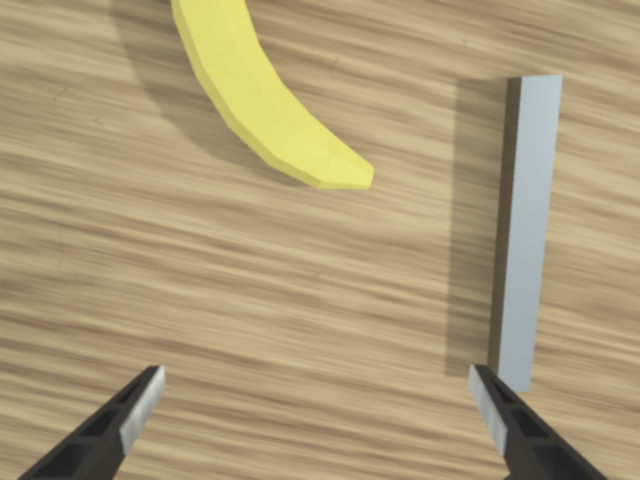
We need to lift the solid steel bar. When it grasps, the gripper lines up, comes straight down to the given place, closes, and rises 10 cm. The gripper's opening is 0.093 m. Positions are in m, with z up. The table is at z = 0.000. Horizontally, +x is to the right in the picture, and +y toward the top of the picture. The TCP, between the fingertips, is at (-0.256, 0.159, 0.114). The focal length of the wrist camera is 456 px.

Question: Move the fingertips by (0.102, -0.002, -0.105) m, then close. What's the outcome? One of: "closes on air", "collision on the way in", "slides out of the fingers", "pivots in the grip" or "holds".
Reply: holds
